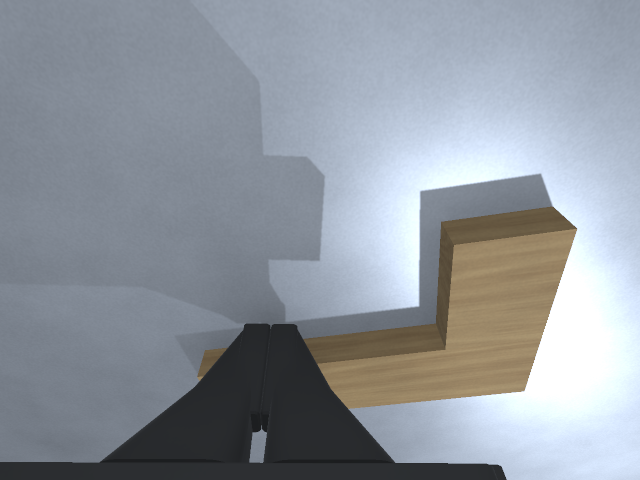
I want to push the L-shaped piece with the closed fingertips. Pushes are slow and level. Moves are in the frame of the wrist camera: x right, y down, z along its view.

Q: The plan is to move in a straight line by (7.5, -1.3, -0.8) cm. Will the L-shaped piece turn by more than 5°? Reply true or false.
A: true

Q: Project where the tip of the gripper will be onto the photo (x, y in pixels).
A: (522, 295)

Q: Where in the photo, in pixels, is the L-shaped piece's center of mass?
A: (394, 350)

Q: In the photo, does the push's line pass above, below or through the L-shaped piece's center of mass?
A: Above it

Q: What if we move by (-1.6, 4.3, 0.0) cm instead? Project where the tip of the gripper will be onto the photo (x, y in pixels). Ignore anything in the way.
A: (221, 468)
